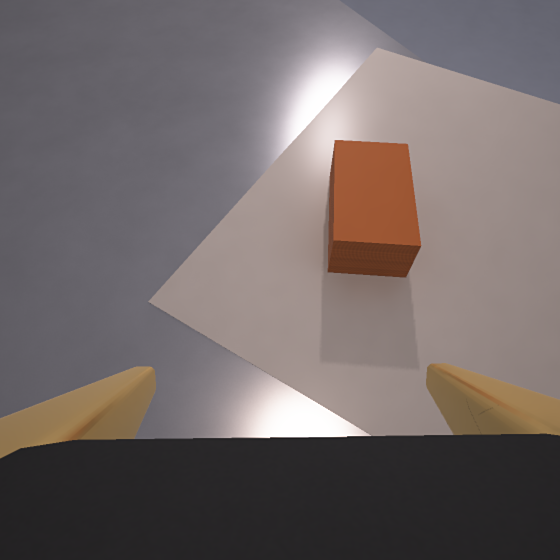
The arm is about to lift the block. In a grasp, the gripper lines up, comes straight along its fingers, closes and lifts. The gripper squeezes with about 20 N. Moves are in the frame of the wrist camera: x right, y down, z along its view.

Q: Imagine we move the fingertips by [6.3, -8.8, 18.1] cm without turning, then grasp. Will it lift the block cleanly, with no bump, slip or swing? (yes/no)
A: yes

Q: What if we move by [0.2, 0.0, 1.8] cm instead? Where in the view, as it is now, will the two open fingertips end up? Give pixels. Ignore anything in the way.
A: [176, 367] and [415, 364]

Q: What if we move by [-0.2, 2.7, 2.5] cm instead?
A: [171, 433] and [399, 430]

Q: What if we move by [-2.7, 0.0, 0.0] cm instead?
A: [70, 379] and [342, 375]

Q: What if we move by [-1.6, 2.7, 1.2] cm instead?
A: [121, 447] and [368, 444]

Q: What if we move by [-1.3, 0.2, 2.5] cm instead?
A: [141, 368] and [369, 365]

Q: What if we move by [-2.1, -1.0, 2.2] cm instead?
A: [116, 338] and [348, 336]

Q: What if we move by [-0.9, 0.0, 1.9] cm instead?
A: [145, 366] and [382, 363]

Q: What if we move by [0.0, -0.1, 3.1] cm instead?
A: [179, 358] and [398, 356]
